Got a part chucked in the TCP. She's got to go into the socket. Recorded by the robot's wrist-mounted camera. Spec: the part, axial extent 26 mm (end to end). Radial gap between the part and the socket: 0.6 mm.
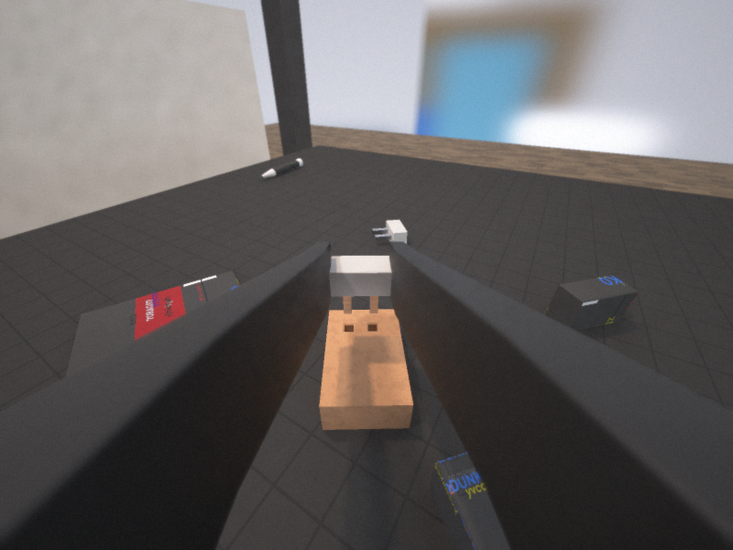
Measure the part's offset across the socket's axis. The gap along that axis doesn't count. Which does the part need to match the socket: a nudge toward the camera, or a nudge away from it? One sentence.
It needs a nudge away from the camera.
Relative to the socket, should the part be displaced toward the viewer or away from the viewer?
Away from the viewer
